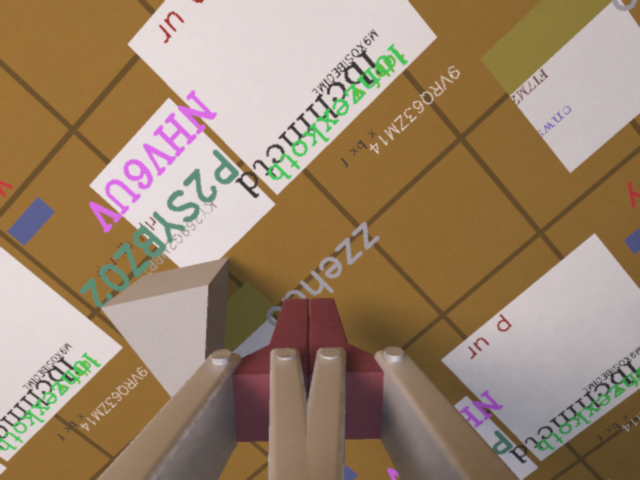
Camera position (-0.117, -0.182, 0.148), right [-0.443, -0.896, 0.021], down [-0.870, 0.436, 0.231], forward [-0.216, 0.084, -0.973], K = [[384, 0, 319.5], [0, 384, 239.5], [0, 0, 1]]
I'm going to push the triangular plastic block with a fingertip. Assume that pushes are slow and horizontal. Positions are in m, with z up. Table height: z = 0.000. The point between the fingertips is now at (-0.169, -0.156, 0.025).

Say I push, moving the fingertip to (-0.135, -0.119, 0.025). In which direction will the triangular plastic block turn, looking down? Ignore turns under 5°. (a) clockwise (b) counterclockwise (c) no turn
b

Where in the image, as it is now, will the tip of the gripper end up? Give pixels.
(167, 283)

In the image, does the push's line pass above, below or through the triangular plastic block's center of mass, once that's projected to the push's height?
Above it

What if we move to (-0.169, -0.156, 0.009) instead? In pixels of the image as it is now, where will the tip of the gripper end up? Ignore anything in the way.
(309, 304)

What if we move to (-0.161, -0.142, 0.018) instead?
(267, 310)

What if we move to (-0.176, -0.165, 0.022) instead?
(340, 322)

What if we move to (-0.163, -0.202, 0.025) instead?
(425, 247)

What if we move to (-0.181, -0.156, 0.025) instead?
(324, 349)
